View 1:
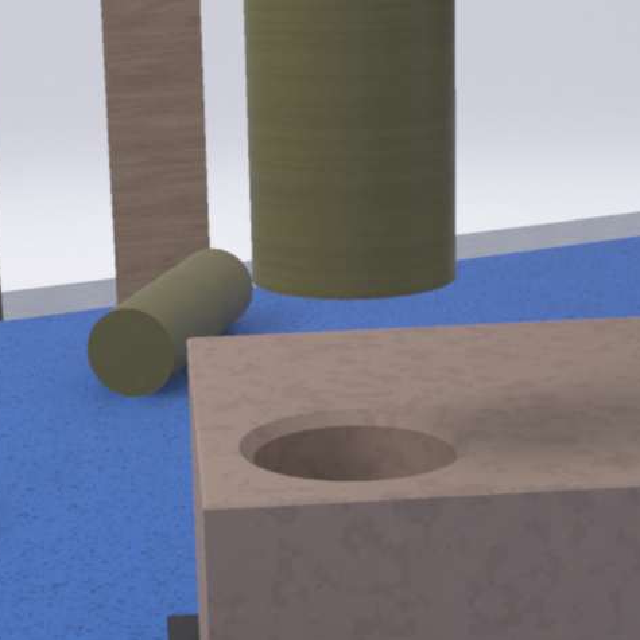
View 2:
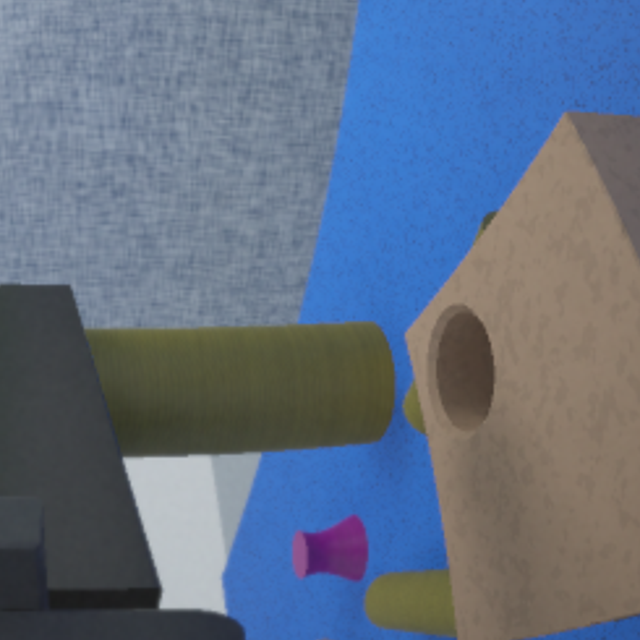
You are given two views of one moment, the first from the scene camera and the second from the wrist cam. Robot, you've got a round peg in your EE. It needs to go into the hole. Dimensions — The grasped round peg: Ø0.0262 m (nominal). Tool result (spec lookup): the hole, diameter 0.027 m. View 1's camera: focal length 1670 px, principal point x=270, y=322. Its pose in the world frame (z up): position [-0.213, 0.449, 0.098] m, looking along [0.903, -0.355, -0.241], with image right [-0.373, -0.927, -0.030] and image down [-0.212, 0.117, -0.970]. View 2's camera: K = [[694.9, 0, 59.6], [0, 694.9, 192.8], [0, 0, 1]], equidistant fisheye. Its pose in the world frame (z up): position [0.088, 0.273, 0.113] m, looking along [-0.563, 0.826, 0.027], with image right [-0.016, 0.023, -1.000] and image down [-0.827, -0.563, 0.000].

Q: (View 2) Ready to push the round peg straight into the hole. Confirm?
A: Yes. It's lined up and straight, so slide it straight in.
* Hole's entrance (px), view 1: x=354, y=443
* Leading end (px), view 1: x=353, y=277
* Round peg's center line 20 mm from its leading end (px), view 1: x=351, y=122
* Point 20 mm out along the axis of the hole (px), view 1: x=351, y=295
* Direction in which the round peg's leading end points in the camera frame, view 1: [0.03, 0.97, 0.24]
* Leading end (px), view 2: x=369, y=382
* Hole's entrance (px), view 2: x=458, y=372
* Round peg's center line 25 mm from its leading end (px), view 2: x=257, y=389
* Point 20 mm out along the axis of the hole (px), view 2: x=379, y=379
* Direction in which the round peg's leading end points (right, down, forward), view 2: [1.00, 0.00, -0.03]
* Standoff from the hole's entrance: 22.5 mm
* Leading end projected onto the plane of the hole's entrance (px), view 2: x=458, y=373
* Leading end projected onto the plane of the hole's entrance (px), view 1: x=356, y=442
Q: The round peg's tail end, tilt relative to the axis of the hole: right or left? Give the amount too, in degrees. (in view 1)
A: 0 degrees
